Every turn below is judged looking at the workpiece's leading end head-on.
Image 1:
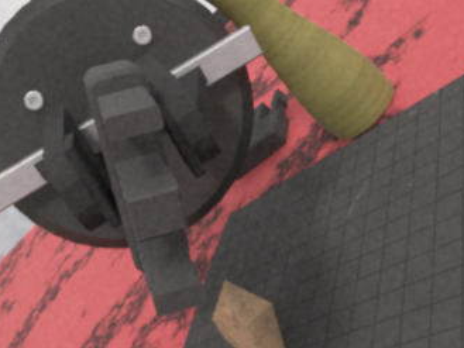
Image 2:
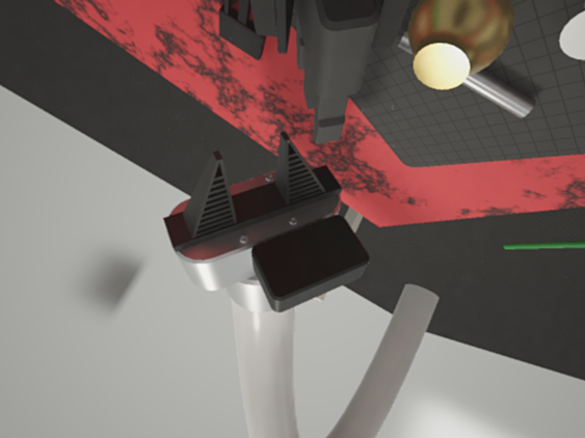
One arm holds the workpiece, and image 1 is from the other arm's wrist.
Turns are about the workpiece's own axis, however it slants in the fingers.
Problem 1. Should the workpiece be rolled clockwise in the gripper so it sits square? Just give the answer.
no
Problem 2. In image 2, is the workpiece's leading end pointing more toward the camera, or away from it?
away
